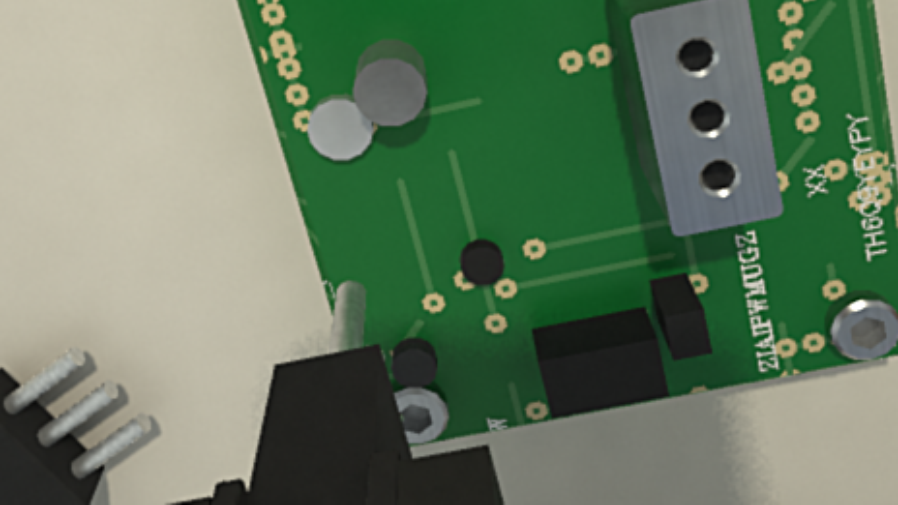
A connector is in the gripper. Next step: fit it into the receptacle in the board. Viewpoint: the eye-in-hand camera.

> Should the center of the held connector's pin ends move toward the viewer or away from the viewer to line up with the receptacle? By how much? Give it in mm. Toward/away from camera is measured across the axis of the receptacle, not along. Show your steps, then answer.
Tip at (370, 358), receptacle at (708, 118)
Gap along the axis ≈ 11.7 mm
Pushed straight in, it lands at (376, 260)
Its miss has a component of 65.5 px away from the viewer
Scale that way ≈ 11.66 px/mm
Offset = 65.5 / 11.66 = 5.6 mm
Answer: toward, 5.6 mm
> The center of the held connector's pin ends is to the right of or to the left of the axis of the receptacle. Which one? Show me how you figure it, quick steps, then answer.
Tip at (370, 358), receptacle at (708, 118)
Gap along the axis ≈ 11.7 mm
Pushed straight in, it lands at (376, 260)
Its miss has a component of 356.3 px to the left
Scale that way ≈ 12.95 px/mm
Offset = 356.3 / 12.95 = 27.5 mm
Answer: left
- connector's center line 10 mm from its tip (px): (363, 473)
